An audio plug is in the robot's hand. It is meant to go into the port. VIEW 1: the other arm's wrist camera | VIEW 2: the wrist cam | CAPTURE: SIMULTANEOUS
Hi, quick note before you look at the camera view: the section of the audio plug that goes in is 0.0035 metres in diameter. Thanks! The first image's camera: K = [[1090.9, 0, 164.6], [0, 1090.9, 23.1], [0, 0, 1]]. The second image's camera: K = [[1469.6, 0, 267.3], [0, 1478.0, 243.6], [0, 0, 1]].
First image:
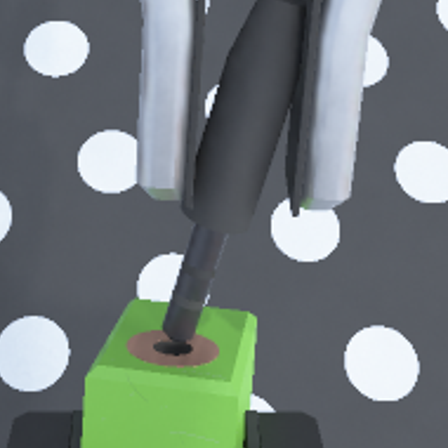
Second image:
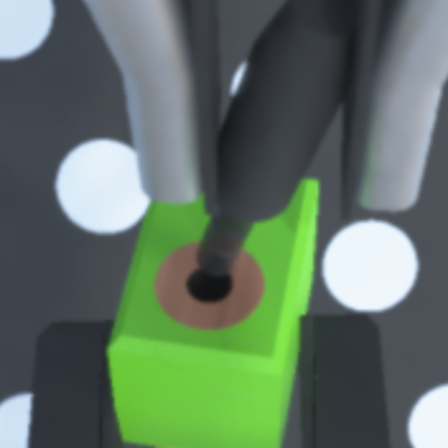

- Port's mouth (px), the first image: x=173, y=347
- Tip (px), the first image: x=176, y=335
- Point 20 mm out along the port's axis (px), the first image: x=185, y=153
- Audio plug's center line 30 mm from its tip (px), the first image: x=262, y=68
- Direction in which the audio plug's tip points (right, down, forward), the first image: [-0.27, 0.93, 0.26]
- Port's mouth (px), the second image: x=209, y=284
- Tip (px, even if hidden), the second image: x=214, y=260
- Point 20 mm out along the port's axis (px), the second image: x=205, y=126
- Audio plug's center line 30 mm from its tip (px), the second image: x=300, y=68
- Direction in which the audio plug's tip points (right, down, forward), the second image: [-0.23, 0.44, 0.87]
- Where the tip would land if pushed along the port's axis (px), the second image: x=214, y=263
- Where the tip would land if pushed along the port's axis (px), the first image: x=176, y=339
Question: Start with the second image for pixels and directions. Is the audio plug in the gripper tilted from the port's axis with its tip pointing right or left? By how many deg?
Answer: Left, 12 deg
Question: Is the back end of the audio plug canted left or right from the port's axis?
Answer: Right
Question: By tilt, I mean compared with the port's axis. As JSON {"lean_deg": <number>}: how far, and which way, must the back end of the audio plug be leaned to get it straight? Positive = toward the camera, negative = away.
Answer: {"lean_deg": -11}
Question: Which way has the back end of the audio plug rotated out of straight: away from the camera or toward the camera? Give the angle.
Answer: Toward the camera, 11°
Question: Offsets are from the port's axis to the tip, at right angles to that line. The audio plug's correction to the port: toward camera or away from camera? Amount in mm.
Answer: Toward camera, 2 mm.
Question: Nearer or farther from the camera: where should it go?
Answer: nearer
